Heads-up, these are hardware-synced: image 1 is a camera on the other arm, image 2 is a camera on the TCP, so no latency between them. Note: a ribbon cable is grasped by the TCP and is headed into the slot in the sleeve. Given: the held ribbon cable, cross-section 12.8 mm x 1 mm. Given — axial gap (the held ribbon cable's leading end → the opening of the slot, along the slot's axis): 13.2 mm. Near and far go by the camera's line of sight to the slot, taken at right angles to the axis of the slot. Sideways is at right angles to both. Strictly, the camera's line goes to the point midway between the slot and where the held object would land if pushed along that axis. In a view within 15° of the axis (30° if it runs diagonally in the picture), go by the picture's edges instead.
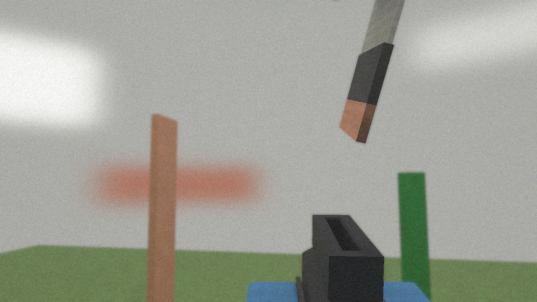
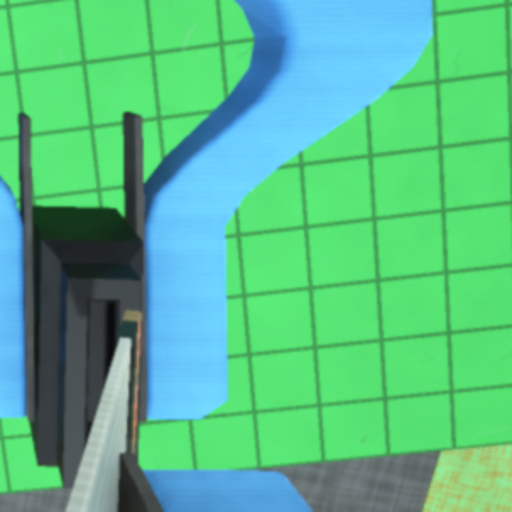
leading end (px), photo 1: (350, 134)
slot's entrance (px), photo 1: (341, 231)
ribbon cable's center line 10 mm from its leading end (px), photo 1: (373, 50)
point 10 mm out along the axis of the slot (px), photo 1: (342, 157)
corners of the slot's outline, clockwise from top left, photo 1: (326, 217), (339, 217), (361, 250), (343, 249)
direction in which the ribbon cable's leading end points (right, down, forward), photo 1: [-0.22, 0.96, 0.20]
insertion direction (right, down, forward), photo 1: [0.00, 1.00, 0.07]
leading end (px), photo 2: (128, 404)
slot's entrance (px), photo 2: (101, 385)
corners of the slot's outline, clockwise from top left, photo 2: (90, 302), (116, 303), (112, 467), (87, 466)
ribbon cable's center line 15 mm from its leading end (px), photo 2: (114, 473)
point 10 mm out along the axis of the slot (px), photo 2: (122, 437)
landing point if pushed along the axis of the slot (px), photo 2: (100, 340)
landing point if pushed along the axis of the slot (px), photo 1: (348, 240)
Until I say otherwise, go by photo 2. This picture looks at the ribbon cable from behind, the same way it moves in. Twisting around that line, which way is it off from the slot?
Clockwise.
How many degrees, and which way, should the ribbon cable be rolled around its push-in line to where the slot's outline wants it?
2° counterclockwise.
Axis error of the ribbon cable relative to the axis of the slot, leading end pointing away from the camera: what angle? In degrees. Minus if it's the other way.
12
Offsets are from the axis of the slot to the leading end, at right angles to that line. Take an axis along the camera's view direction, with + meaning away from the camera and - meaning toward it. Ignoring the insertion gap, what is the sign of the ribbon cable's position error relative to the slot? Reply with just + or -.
-
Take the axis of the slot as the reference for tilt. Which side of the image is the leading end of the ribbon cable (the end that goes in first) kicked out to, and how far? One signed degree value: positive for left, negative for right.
-9°
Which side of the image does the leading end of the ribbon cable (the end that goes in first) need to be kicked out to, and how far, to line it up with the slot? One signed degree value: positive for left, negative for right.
9°
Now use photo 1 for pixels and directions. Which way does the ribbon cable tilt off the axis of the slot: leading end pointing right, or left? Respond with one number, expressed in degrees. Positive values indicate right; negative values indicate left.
-14
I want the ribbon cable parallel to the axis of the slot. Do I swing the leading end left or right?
right
